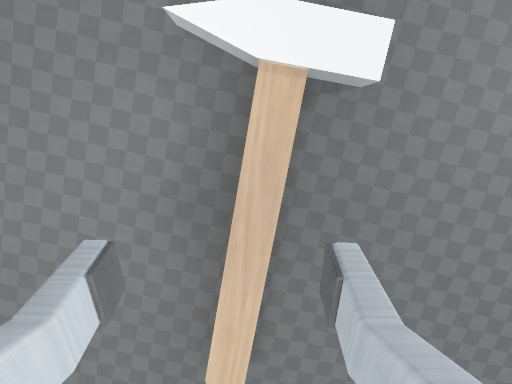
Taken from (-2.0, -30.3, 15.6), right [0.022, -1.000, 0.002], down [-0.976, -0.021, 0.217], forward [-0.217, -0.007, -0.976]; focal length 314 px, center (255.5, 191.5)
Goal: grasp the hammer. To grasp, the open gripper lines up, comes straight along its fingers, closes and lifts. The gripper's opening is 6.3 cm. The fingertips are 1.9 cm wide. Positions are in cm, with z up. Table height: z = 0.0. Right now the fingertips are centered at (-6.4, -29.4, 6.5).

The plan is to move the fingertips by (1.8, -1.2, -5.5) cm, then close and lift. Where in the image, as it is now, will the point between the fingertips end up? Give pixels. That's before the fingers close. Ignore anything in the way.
(259, 178)

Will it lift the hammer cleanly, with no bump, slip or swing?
Yes.

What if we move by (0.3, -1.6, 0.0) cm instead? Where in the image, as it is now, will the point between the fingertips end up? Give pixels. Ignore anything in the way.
(271, 257)

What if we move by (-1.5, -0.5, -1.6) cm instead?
(238, 284)
